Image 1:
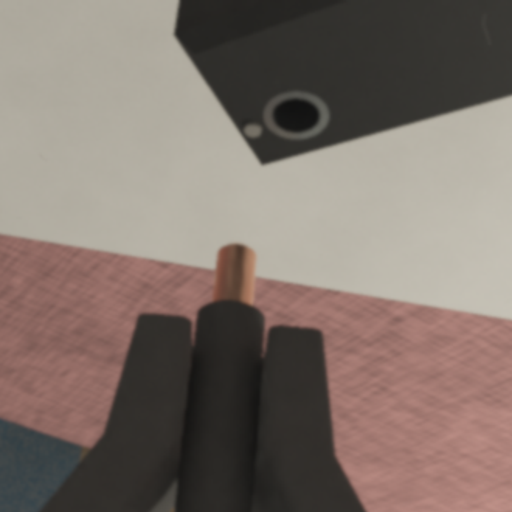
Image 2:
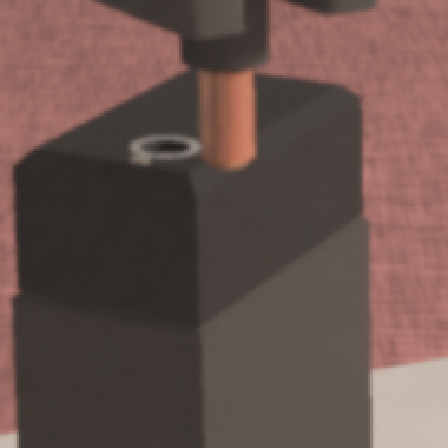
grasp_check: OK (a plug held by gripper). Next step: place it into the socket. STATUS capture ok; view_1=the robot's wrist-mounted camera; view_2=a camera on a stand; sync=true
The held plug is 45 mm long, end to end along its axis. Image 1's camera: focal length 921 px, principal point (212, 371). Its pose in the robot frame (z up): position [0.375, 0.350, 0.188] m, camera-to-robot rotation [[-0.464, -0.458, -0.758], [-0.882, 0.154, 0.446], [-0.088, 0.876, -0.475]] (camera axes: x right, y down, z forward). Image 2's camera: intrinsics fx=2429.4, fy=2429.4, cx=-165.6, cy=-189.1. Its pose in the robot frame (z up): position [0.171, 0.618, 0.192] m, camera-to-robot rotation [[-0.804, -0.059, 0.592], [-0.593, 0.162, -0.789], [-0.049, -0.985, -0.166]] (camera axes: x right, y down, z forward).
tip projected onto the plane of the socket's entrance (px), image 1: (239, 221)
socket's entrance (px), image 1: (296, 115)
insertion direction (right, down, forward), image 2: [0.05, 0.98, 0.17]
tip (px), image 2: (227, 162)
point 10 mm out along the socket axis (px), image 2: (163, 61)
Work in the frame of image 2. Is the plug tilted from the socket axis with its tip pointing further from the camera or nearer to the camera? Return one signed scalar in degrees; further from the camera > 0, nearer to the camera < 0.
0
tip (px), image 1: (237, 250)
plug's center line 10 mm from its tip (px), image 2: (225, 68)
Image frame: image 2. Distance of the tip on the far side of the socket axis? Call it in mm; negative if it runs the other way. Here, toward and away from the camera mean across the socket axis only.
-21.0
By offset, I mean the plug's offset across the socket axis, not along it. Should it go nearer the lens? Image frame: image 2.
No
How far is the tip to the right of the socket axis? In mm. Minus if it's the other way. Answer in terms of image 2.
6.6
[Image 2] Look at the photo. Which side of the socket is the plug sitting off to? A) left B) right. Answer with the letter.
B
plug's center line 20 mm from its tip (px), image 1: (225, 378)
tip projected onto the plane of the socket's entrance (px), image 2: (228, 208)
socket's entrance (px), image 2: (165, 147)
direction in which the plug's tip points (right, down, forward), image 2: [0.05, 0.98, 0.17]
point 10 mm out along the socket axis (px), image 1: (292, 180)
